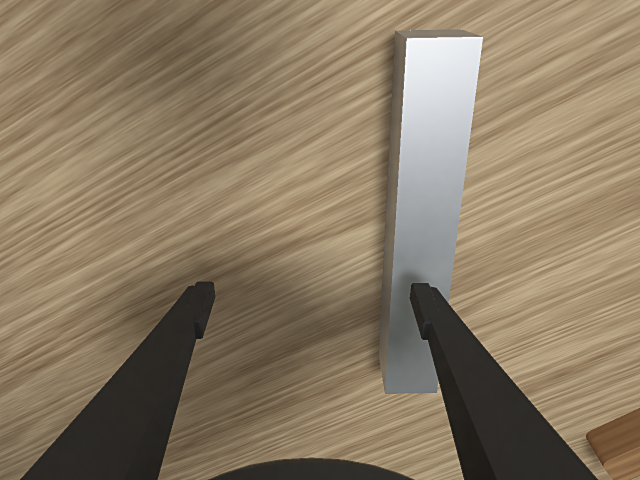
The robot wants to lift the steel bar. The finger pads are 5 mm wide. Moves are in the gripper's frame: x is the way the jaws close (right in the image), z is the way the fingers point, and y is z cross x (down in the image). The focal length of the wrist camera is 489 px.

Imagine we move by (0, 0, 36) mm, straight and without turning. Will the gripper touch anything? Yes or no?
Yes
